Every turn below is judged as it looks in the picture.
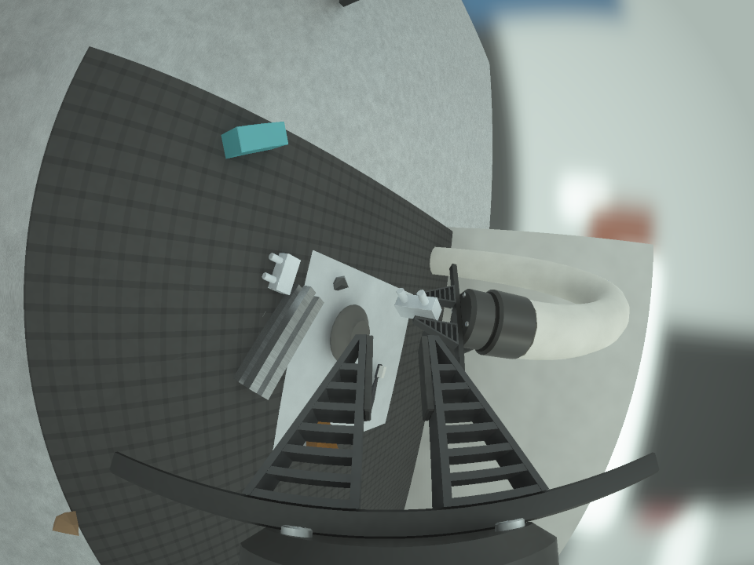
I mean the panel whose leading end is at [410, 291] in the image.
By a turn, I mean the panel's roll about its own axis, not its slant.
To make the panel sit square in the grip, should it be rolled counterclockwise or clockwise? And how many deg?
counterclockwise, 20°
